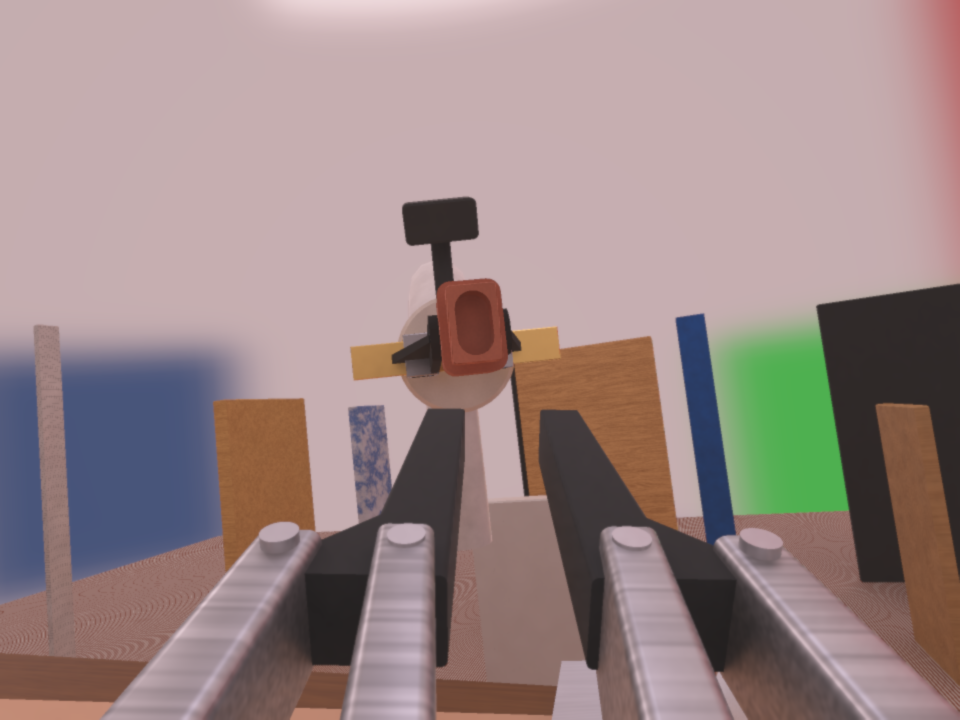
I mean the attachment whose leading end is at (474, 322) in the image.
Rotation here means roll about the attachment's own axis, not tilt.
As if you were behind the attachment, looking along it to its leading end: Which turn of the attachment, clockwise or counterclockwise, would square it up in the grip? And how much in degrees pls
0.0°
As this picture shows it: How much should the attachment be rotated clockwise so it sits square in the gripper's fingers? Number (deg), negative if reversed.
0.0
